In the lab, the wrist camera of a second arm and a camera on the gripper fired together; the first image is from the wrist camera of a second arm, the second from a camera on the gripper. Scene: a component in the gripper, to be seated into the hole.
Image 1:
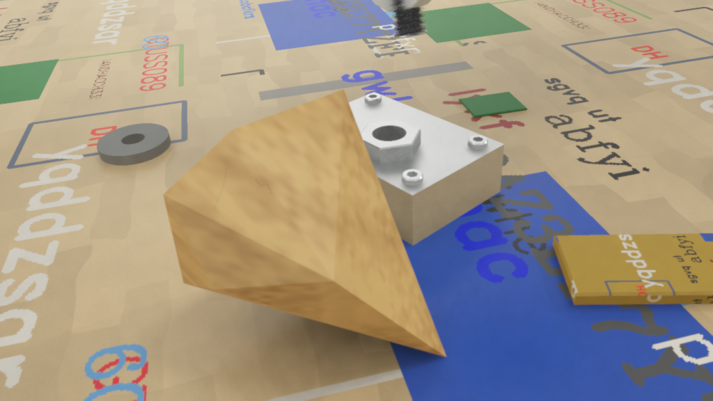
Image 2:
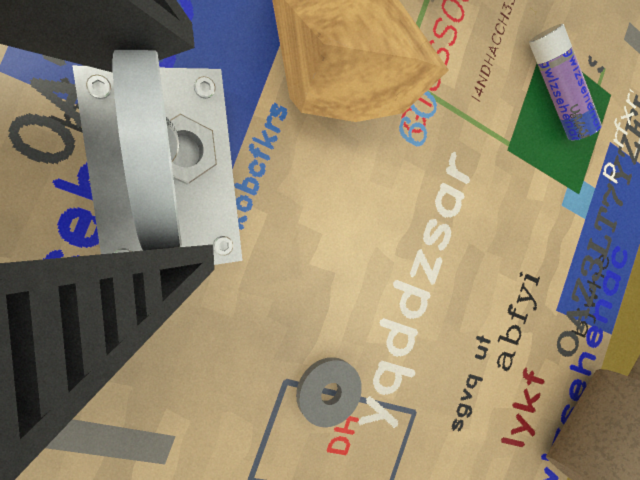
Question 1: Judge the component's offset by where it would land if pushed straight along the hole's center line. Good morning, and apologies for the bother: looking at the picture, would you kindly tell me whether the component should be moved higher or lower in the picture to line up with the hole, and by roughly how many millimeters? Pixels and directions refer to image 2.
Higher, by 0.8 mm
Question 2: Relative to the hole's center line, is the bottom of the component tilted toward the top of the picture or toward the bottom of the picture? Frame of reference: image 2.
up
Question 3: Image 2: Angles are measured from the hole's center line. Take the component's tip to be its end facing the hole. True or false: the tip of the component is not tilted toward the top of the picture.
False
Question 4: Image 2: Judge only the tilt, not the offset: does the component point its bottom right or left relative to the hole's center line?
right
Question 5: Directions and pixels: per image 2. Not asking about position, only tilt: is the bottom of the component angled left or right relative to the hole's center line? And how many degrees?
right, 3.0°
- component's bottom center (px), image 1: (410, 35)
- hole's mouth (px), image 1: (389, 133)
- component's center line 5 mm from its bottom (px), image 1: (408, 17)
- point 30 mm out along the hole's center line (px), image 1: (386, 33)
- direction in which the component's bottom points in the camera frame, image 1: [0.17, 0.94, 0.31]
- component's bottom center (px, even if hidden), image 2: (152, 135)
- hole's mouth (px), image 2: (184, 148)
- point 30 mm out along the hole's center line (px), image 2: (199, 132)
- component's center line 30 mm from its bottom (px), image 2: (150, 162)
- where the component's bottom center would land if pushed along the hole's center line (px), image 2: (149, 149)
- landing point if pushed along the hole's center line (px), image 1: (411, 122)
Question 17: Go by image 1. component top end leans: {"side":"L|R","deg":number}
{"side":"L","deg":7.6}
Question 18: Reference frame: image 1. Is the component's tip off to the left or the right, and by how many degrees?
The right, 7.6°
